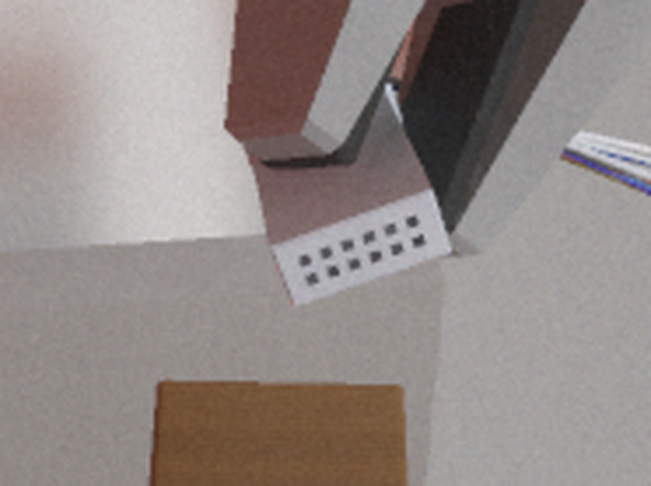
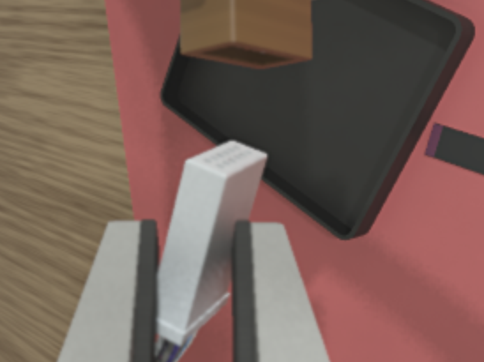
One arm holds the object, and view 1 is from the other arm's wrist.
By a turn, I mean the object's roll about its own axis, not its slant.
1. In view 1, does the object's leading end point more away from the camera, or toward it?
Toward
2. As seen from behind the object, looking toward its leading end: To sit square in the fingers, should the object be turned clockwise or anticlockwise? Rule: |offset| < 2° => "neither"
Clockwise
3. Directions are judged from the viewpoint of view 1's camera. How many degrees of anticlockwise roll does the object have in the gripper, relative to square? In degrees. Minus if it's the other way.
-28.3
